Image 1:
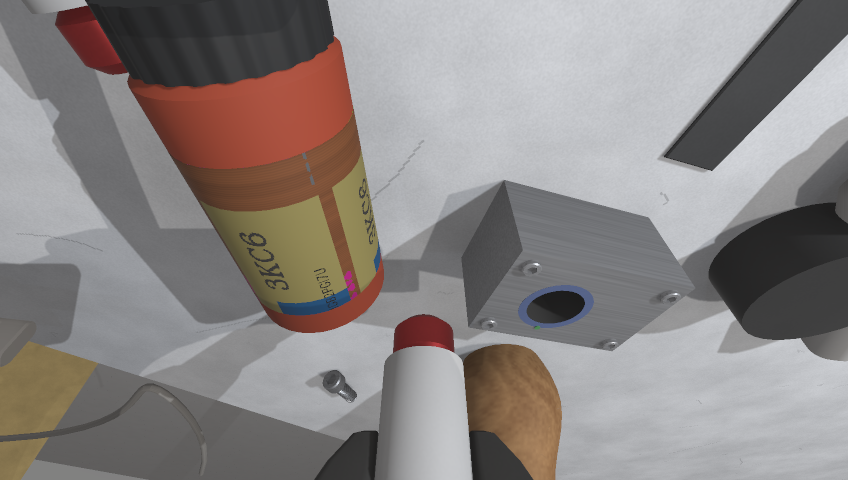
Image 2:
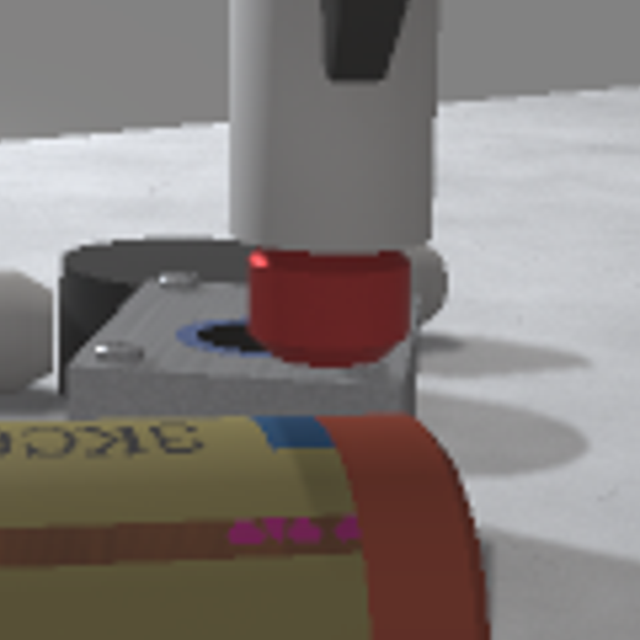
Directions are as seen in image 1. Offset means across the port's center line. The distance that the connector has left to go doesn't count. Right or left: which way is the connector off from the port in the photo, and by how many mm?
Left, 43.3 mm
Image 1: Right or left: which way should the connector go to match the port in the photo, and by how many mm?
Right, 43.3 mm
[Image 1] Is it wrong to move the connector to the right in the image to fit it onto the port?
No
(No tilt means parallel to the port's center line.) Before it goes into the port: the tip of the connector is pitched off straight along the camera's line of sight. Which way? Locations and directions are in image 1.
Away from the lens
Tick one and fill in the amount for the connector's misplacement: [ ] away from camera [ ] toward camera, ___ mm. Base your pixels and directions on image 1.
Toward camera, 10.9 mm
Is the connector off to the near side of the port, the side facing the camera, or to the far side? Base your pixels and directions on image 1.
near
